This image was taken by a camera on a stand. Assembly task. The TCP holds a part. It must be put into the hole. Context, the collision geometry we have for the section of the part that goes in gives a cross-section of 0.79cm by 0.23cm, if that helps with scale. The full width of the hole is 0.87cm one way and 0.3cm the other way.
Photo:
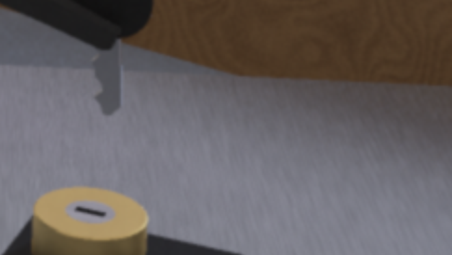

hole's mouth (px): (90, 211)
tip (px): (107, 113)
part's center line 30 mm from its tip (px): (105, 15)
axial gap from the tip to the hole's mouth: 27.2 mm
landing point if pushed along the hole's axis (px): (102, 198)
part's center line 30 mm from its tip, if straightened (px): (113, 15)

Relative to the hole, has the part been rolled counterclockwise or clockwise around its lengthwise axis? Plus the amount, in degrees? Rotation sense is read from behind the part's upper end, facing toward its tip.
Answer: Unclear from this view: somewhere between 6° clockwise and 25° counterclockwise. A closer look or another angle would help.

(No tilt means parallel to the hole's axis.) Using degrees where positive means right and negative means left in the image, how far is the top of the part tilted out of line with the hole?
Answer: -4°

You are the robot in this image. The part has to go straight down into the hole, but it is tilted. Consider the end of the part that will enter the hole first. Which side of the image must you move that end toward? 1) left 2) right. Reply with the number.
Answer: 1

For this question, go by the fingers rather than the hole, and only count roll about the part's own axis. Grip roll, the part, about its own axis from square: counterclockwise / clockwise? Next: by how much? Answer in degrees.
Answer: Can't tell exactly from this view: somewhere between 4° counterclockwise and 35° counterclockwise. I'd look again from closer, or from another side.

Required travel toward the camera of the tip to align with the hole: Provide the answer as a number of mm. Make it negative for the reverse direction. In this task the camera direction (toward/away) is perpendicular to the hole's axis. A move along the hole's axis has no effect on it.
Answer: 8.9
